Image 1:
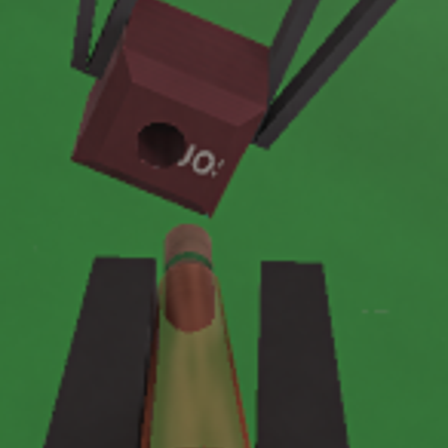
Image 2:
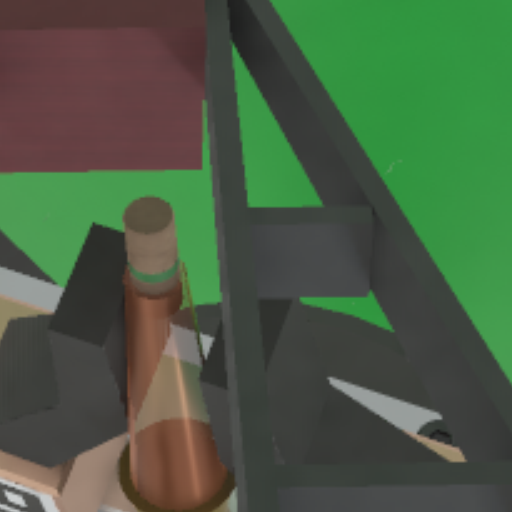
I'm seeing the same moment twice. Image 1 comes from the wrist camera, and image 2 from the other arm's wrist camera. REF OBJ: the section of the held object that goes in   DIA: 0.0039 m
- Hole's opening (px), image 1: [160, 145]
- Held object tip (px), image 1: [187, 243]
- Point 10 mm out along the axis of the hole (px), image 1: [151, 198]
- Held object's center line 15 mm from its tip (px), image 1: [191, 347]
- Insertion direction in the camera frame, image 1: [0.04, -0.38, 0.92]
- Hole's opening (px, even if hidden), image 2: [93, 119]
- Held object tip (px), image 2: [148, 215]
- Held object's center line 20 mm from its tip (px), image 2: [167, 374]
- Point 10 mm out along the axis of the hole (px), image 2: [94, 209]
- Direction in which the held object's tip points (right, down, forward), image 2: [-0.10, -0.73, -0.68]
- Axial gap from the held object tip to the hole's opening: 12.3 mm
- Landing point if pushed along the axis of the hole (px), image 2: [148, 104]
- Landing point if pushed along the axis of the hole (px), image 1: [195, 174]

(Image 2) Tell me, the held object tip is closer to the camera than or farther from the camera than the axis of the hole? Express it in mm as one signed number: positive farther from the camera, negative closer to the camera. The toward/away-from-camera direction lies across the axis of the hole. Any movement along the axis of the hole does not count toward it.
1.4

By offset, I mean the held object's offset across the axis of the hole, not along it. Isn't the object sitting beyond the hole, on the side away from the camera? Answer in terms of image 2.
Yes

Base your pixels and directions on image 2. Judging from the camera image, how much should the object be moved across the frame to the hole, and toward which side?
4.0 mm toward the left

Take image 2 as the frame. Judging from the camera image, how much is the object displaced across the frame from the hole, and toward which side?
4.0 mm toward the right

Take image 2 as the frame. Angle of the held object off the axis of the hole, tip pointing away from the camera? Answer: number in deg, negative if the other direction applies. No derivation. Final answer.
1

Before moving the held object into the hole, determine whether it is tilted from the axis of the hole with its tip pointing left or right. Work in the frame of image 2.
Left

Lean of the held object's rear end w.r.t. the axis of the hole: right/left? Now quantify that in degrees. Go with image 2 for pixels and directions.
5° right
